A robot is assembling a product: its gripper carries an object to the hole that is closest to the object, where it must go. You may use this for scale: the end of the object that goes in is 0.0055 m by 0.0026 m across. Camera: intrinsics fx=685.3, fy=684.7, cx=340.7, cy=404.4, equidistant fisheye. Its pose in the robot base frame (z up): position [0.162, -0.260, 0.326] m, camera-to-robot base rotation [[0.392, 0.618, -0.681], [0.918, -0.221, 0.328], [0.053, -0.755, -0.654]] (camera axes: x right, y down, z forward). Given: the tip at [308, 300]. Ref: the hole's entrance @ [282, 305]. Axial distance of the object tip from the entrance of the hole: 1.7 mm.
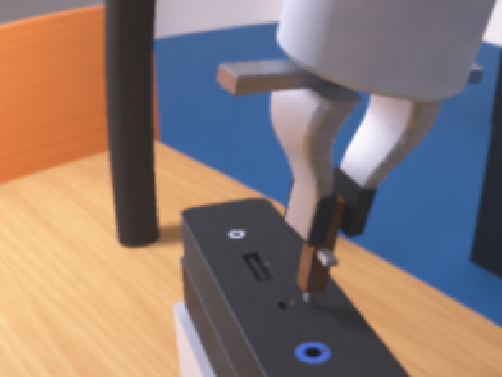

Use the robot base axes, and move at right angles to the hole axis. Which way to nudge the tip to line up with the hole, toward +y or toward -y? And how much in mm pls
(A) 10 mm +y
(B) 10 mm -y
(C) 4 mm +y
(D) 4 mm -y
B
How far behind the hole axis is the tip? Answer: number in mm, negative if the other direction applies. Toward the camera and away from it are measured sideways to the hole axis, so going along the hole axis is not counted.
1
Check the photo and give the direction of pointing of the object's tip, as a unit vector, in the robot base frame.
[-0.01, -0.15, -0.99]
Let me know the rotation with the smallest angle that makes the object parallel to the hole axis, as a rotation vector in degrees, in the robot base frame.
[9, 0, 0]
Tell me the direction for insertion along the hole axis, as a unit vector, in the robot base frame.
[0.00, 0.00, -1.00]
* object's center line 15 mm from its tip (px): [315, 265]
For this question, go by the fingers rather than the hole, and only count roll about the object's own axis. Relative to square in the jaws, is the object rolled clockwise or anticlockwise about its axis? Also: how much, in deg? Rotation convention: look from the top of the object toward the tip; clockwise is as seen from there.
Unclear from this view: probably between 29° clockwise and 21° anticlockwise. A closer look or another angle would help.
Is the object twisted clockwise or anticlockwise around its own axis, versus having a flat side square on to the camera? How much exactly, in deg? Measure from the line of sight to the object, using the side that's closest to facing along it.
Can't tell exactly from this view: somewhere between 5° anticlockwise and 55° anticlockwise. I'd look again from closer, or from another side.
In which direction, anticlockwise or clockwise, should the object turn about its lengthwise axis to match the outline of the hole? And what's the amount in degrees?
Can't tell exactly from this view: somewhere between 34° clockwise and 16° anticlockwise. A closer look or another angle would help.
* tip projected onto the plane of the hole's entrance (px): [308, 304]
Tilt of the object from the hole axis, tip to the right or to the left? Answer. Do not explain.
left
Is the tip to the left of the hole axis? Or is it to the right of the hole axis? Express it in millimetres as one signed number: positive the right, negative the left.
10
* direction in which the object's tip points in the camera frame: [-0.20, 0.78, 0.60]
